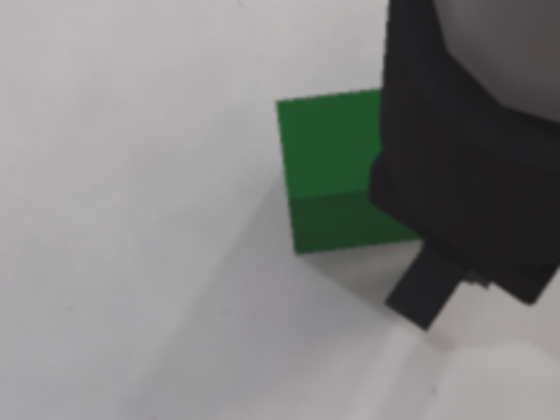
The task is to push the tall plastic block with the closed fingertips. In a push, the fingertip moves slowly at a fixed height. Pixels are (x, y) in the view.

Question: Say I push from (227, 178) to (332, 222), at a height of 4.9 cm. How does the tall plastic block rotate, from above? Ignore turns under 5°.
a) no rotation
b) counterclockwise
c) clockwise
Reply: b
